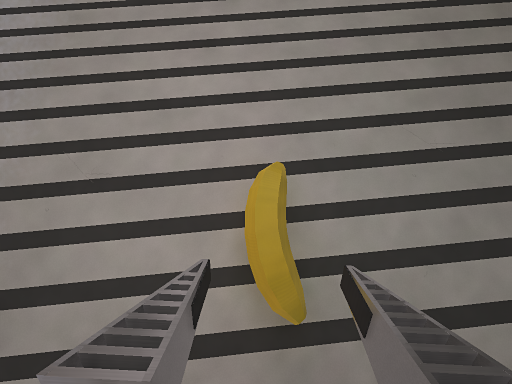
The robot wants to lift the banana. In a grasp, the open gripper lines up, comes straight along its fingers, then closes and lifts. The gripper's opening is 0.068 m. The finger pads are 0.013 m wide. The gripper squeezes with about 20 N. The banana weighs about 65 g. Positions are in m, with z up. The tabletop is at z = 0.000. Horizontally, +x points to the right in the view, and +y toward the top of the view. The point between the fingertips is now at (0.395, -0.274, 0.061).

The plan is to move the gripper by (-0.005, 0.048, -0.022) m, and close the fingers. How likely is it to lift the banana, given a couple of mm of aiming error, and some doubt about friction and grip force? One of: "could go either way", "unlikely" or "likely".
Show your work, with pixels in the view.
Open fingertips: (215, 195) and (312, 199)
Their height above the table: 0.039 m
Way in: clear.
Between the pads: nothing. They close 0.008 m short of it.
Answer: unlikely
